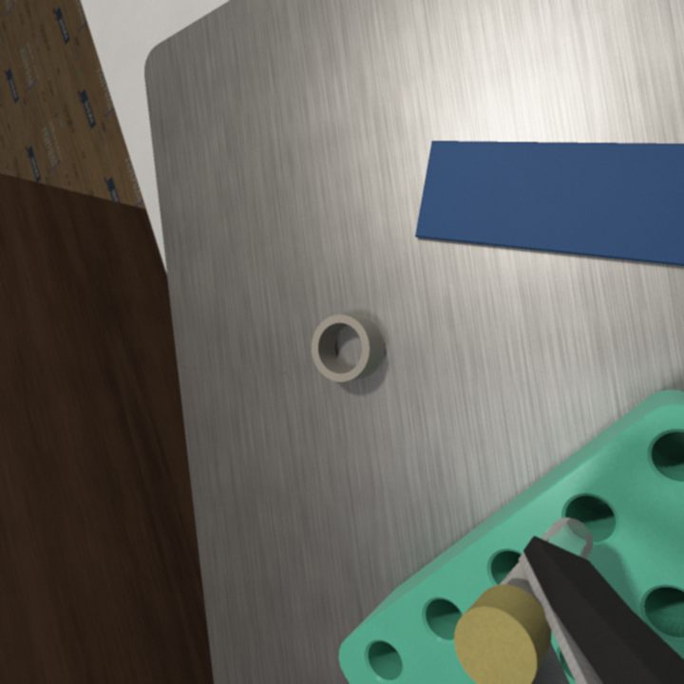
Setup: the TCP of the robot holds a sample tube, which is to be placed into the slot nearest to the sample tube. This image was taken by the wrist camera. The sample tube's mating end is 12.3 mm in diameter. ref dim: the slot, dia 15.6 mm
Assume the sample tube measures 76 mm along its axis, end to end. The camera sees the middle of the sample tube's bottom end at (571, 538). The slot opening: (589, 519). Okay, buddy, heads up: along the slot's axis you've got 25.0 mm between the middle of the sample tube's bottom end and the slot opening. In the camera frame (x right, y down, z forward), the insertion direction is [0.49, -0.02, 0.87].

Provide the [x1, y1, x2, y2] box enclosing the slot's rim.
[565, 496, 615, 543]

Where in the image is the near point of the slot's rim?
(597, 498)

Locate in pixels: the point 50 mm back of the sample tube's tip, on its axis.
(529, 598)

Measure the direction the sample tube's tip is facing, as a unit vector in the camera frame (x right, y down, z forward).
[0.54, 0.05, 0.84]

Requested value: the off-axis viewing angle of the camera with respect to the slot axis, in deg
18°

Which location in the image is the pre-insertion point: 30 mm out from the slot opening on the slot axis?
(579, 551)

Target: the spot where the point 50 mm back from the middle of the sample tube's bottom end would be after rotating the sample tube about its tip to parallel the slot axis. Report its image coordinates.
(541, 615)

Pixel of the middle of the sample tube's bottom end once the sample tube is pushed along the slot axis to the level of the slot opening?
(580, 513)

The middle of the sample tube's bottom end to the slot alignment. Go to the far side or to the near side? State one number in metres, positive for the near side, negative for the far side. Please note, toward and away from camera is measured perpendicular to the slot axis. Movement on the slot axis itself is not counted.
-0.0008

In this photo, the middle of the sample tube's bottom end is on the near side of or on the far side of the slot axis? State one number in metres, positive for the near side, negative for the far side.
0.0008

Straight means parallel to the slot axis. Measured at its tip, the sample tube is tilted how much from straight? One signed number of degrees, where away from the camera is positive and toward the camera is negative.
+3°

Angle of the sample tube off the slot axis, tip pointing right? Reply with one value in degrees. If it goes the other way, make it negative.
4

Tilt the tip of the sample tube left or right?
Left
